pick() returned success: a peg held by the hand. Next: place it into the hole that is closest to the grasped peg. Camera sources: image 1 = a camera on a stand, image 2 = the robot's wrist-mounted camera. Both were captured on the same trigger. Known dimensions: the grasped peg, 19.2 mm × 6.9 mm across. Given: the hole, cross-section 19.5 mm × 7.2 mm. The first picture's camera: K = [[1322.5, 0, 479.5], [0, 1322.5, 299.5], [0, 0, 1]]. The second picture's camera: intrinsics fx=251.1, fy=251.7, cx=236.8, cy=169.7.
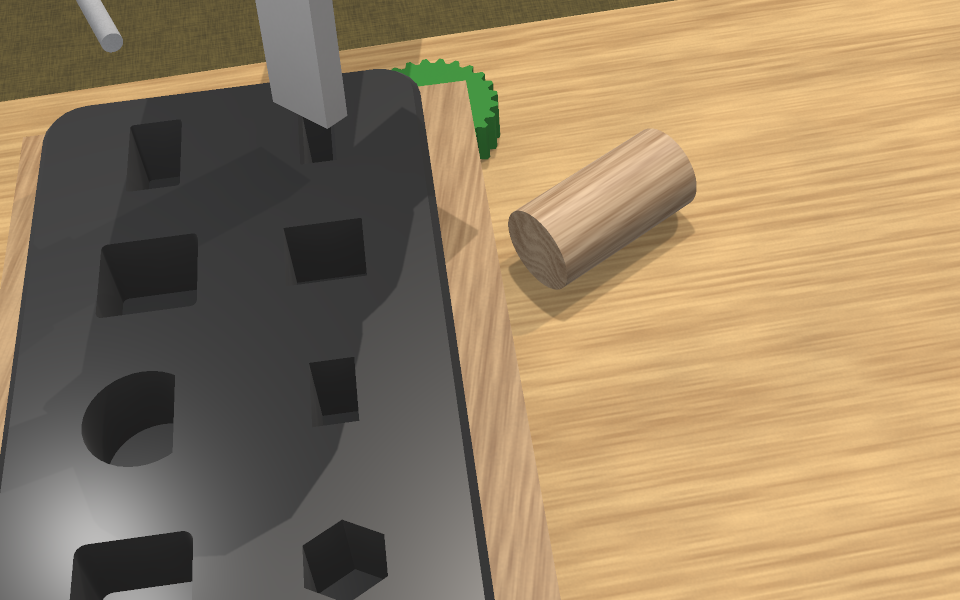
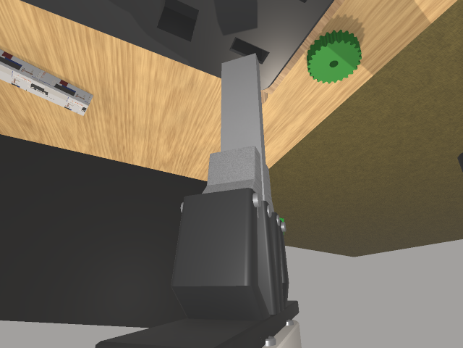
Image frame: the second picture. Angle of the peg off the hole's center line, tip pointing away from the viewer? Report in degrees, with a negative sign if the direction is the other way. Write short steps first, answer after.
Tip at [240, 62]
50 mm back along its center line: [242, 142]
If it were straight, that would be at [232, 137]
The difference has a component of 4.3 px away from the viewer
At about 1.25 px/mm, that's 4.3 / 1.25 = 3.4 mm
Its rear end leans asin(3.4 / 50) = 4° that way, so its tip points toward the viewer
Answer: -4

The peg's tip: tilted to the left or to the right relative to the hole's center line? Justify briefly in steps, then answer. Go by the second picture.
Tip at [240, 62]
50 mm back along its center line: [242, 142]
If it were straight, that would be at [232, 137]
The difference has a component of 10.3 px to the right
At about 2.18 px/mm, that's 10.3 / 2.18 = 4.7 mm
Its rear end leans asin(4.7 / 50) = 5° that way, so its tip points to the left
Answer: Left

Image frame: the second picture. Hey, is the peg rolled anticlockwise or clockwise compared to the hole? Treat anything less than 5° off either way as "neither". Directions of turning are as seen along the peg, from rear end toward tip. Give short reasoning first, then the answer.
Across its tip, its midline runs from [224, 66] to [256, 57]
Matched to the hole, that would run from [224, 57] to [255, 67]
So it's rolled about 43° anticlockwise
Answer: Anticlockwise

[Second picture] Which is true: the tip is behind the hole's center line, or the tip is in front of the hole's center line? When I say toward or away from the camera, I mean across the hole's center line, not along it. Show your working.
The second picture: tip at [240, 62], hole at [249, 51]
The first picture: tip at [310, 110], hole at [316, 133]
Let g be the gap along the axis, d the offset away from the second picture's camera, and s the offset to the right in the second picture
s ≈ -4.5 mm
In the second picture it looks 5.8 mm out along the axis: 0.6 g + 0.8 d + 0.02 s = 5.8
In the first picture it looks -0.4 mm across the axis (right is positive): 0.96 d - 0.26 s = -0.4
Solving: g = 12.0 mm, d = -1.6 mm
Answer: In front

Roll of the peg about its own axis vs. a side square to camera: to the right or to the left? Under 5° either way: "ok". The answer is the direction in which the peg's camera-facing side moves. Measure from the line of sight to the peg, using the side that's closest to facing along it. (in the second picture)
Left

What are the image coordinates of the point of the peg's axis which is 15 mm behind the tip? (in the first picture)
[302, 58]

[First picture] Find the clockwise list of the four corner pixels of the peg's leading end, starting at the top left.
[276, 103], [293, 92], [344, 117], [327, 128]

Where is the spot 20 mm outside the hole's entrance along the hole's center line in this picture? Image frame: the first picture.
[304, 72]

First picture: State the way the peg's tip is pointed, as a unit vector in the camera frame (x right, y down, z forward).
[0.04, 0.73, 0.68]

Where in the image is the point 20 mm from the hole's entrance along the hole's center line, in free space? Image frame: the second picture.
[247, 75]

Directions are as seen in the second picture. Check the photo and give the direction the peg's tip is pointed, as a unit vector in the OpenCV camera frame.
[-0.02, -0.92, 0.40]

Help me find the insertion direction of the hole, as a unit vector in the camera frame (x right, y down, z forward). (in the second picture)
[0.08, -0.88, 0.47]

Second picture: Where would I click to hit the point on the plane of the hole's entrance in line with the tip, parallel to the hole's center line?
[241, 47]

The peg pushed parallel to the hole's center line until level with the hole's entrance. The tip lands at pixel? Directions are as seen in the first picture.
[317, 146]

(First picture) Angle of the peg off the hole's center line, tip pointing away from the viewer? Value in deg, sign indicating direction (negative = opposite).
-6

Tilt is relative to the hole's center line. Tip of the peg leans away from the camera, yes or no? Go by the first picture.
No
